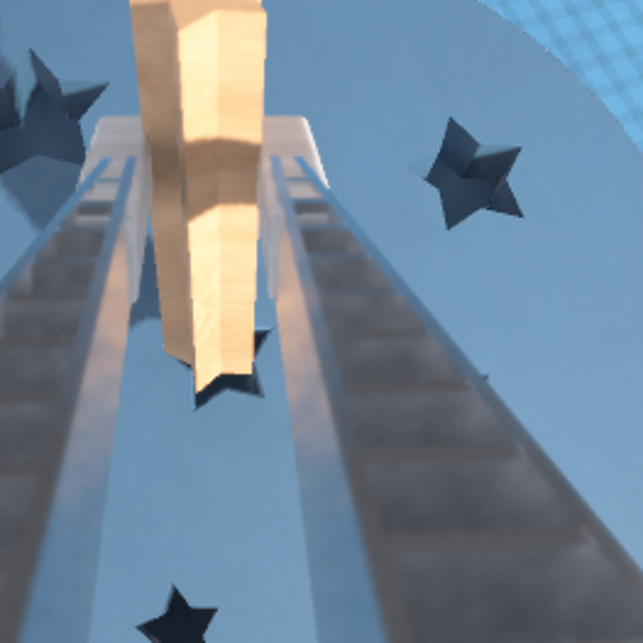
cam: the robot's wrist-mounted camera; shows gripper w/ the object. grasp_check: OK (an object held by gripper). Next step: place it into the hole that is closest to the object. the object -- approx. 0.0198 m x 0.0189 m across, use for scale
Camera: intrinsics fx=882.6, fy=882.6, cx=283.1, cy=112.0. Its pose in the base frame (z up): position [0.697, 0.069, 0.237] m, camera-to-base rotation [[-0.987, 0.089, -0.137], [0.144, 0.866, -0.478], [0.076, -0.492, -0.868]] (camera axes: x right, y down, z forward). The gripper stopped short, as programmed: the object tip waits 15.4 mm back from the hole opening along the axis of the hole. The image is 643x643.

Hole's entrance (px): (220,355)
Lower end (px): (212,350)
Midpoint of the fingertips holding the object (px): (203,151)
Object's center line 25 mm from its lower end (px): (210,286)
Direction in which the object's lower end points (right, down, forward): [-0.05, 0.70, 0.71]
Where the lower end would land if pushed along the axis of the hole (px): (212,366)
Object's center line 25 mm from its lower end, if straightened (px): (213,316)

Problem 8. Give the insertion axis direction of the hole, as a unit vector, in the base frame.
[0.00, 0.00, -1.00]

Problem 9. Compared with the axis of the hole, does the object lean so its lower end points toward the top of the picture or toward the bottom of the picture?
Down

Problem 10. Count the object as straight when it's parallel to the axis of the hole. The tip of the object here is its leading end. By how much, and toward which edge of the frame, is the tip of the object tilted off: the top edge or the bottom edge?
15° toward the bottom edge

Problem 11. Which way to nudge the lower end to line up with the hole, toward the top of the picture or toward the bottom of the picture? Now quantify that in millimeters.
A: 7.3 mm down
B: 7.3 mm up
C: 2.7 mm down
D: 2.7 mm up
D

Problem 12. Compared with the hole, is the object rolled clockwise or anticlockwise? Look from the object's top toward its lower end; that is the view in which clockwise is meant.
Anticlockwise

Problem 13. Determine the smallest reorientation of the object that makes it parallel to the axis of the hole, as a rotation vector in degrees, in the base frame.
[-15, 1, 0]

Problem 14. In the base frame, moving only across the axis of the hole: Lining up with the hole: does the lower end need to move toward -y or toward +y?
-y

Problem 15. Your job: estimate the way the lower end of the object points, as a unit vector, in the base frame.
[0.01, 0.26, -0.97]

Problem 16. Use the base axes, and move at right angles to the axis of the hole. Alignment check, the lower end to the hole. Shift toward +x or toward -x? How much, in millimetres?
2.3 mm -x

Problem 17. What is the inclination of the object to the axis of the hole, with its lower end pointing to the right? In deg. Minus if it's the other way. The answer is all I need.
2

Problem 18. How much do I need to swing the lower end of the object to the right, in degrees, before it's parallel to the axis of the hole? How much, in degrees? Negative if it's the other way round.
-2
